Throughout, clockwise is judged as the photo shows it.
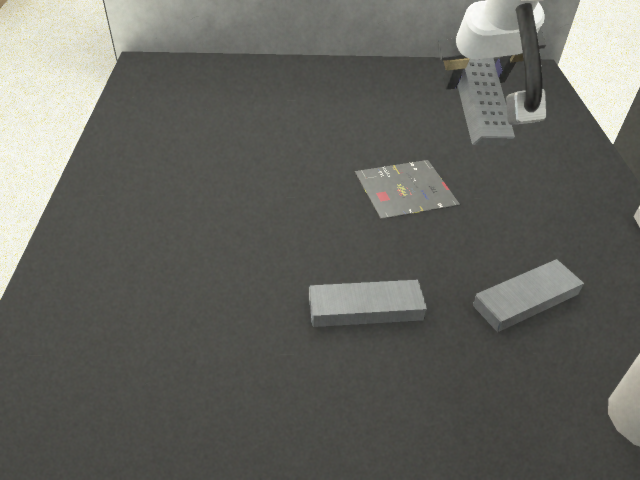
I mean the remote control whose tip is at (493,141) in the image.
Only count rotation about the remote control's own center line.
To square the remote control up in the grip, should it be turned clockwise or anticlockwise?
Anticlockwise
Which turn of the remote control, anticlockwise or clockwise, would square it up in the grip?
Anticlockwise
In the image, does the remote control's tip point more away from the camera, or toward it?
Toward
